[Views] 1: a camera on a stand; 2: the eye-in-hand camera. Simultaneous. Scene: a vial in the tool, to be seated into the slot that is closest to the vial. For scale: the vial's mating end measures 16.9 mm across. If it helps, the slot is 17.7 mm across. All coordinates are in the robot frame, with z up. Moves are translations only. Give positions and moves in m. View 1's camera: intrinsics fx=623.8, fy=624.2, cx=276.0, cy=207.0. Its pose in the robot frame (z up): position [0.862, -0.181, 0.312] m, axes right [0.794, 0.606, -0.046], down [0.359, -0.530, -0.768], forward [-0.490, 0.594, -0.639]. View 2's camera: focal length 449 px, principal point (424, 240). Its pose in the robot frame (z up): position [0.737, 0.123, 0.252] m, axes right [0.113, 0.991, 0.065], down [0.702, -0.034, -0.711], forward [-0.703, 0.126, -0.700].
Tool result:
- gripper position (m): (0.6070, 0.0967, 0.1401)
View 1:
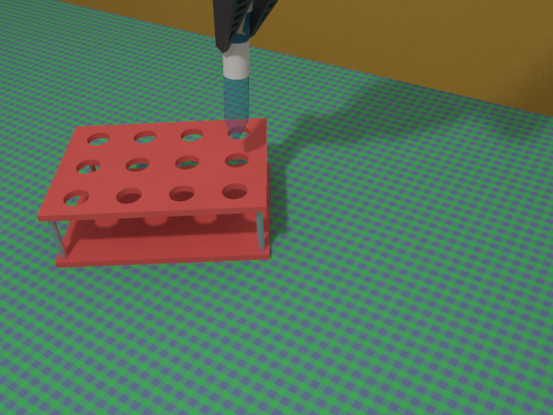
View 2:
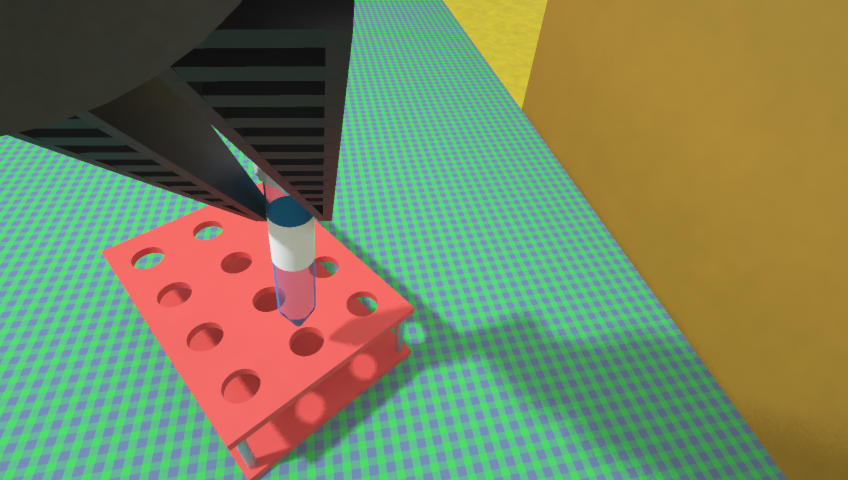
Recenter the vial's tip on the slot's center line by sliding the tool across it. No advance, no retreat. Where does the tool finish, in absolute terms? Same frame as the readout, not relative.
(0.6040, 0.0980, 0.1401)
